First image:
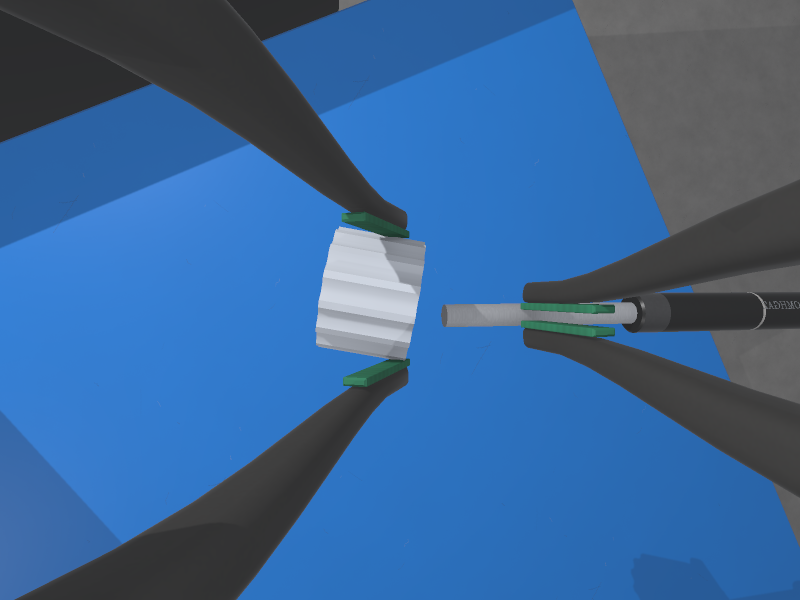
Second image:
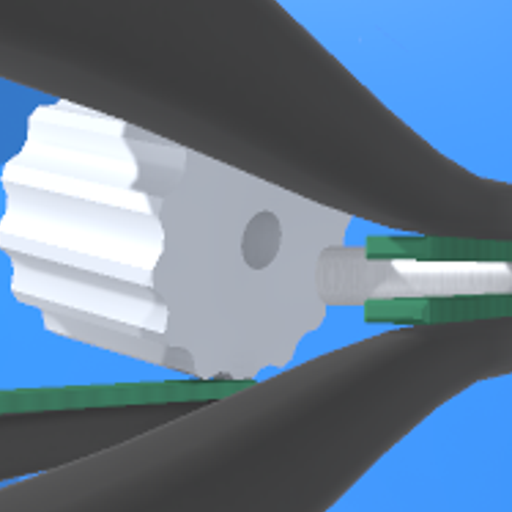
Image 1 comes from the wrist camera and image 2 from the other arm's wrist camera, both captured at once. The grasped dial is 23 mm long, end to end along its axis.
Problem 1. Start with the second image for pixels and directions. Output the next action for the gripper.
Tilt the grasped dial's rear end 10.4° down in the image and 8.9° toward the camera, pivoting on its leading end. Shift the grasped dial 4 mm down in the image. Then push it straight on.
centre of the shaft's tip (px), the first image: (444, 315)
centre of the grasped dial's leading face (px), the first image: (414, 302)
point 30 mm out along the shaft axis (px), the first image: (332, 317)
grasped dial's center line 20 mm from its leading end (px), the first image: (339, 288)
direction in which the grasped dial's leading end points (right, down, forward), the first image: [0.98, 0.18, 0.03]
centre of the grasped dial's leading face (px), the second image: (261, 240)
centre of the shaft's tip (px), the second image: (329, 276)
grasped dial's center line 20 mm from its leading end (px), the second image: (129, 209)
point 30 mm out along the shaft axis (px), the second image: (95, 273)
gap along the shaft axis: 8 mm
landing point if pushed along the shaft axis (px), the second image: (329, 240)
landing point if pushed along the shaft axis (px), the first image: (444, 301)
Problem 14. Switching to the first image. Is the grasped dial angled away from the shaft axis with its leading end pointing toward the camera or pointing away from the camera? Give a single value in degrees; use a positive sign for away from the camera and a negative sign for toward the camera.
-8.5
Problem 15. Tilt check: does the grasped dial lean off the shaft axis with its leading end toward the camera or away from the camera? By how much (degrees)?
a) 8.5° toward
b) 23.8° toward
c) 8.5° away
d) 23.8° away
a
